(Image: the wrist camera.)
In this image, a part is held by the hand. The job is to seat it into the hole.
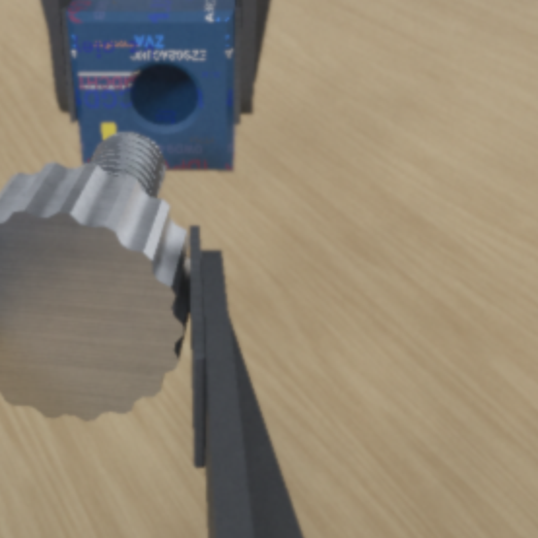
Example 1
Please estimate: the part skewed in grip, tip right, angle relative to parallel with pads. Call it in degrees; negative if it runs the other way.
+9
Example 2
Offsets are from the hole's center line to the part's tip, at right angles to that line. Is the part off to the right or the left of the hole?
It's off to the left.
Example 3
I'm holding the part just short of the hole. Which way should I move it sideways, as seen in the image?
Right.
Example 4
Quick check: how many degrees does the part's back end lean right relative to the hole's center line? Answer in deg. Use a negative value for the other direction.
-5
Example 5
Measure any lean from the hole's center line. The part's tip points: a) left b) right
b
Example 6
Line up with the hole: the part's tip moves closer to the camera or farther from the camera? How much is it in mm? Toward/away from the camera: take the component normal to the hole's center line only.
closer, 1.7 mm
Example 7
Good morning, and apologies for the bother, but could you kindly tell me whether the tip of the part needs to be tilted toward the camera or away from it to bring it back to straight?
Toward
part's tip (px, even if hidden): (129, 164)
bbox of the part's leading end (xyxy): [96, 133, 163, 195]
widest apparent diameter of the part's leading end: 69 px
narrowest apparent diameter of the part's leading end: 60 px
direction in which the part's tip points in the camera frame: [0.16, -0.43, 0.89]
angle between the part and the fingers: 10 degrees
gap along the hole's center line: 30.4 mm
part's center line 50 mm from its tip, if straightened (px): (87, 327)
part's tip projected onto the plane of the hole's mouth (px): (146, 100)
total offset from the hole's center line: 4.1 mm
